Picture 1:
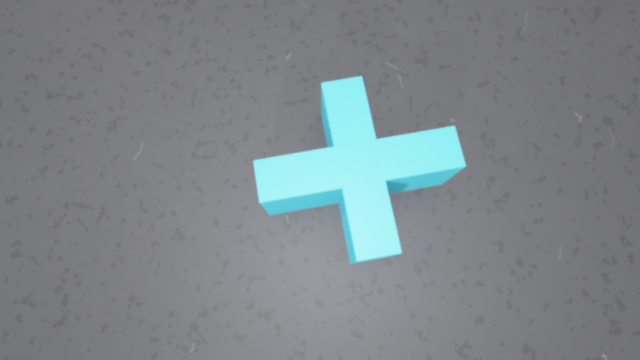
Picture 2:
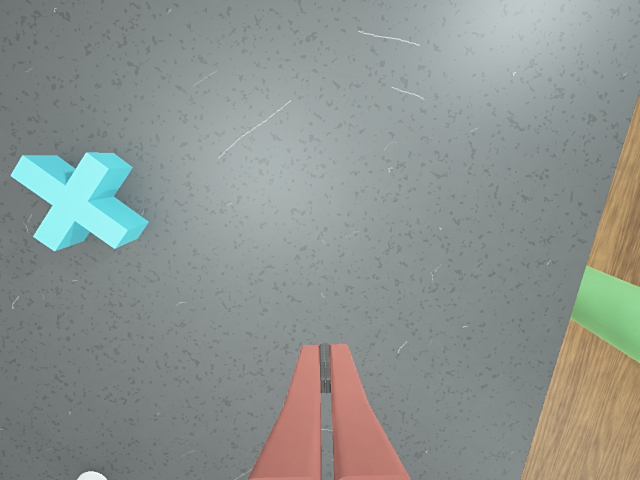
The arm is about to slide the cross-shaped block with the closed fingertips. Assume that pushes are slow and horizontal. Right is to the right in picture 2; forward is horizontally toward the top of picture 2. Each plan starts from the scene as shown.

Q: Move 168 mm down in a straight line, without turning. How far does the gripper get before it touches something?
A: All the way

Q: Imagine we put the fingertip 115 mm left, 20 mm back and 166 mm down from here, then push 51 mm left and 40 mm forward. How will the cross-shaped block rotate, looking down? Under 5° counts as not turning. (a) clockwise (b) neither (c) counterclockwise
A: b

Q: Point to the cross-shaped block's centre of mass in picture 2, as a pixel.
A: (85, 200)

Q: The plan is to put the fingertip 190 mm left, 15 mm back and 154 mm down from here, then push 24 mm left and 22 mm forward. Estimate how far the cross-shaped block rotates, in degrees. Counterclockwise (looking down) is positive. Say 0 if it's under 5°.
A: -15

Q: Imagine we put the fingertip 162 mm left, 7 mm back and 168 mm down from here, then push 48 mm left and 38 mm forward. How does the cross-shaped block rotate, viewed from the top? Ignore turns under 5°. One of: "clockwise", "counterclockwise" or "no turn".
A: clockwise

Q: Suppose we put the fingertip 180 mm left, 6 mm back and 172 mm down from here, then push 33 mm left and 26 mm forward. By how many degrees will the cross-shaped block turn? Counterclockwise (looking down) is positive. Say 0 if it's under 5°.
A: -28
